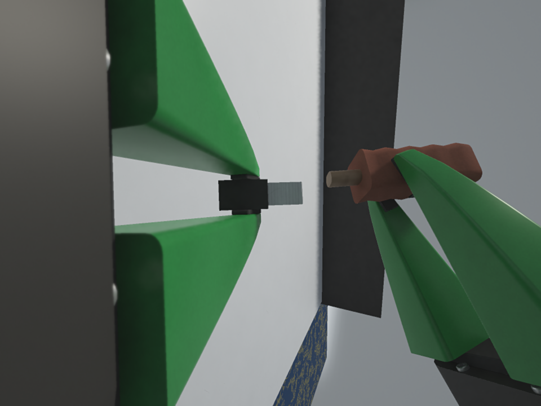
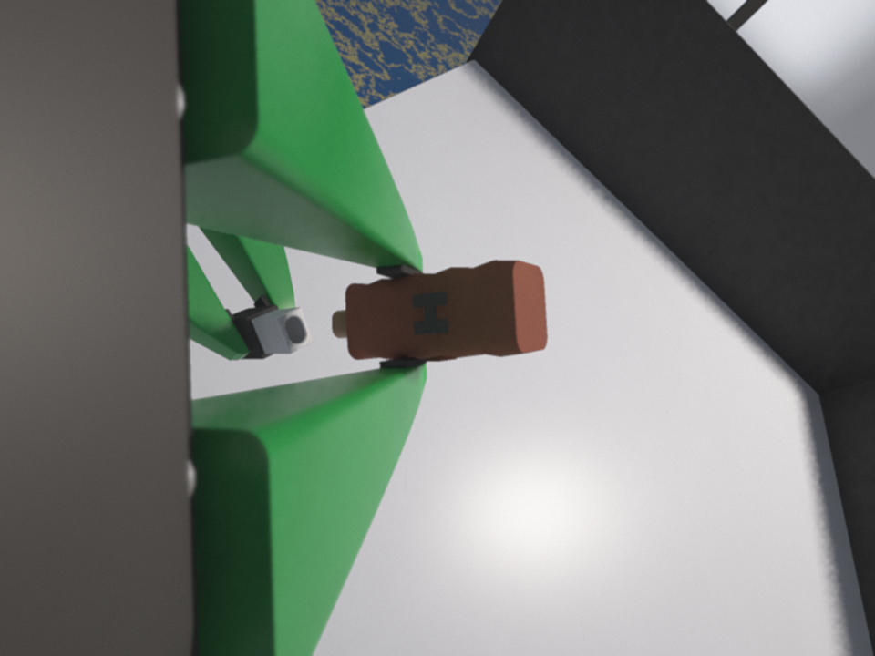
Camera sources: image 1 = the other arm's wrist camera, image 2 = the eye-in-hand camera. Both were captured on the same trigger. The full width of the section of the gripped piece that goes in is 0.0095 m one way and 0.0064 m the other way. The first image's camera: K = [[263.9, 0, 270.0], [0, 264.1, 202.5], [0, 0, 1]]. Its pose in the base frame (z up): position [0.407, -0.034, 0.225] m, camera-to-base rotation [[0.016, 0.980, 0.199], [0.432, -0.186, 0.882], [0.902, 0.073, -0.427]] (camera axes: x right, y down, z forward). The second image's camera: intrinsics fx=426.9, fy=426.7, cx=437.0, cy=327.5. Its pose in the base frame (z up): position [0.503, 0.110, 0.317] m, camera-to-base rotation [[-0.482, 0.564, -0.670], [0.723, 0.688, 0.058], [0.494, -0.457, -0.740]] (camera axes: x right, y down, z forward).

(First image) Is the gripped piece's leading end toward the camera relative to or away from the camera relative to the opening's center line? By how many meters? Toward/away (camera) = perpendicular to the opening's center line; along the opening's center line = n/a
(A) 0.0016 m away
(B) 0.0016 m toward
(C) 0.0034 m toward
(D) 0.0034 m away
A

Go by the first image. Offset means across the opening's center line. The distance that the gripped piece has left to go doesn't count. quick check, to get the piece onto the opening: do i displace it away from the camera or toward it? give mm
toward the camera, 1.6 mm

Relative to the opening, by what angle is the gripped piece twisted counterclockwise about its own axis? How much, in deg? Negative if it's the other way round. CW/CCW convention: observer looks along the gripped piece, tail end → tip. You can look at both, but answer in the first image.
-22

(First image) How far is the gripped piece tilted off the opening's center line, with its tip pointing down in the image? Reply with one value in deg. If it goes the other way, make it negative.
+3
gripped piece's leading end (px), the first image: (328, 179)
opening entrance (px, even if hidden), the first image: (299, 193)
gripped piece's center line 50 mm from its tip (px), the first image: (425, 172)
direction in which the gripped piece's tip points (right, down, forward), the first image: [-0.99, 0.08, -0.09]
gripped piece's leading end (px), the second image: (338, 324)
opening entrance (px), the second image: (296, 330)
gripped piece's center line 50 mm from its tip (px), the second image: (466, 312)
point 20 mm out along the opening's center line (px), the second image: (333, 328)
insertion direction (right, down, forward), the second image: [-0.80, 0.04, 0.60]
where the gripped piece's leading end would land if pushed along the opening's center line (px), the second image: (311, 326)
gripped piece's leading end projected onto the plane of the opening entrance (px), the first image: (298, 180)
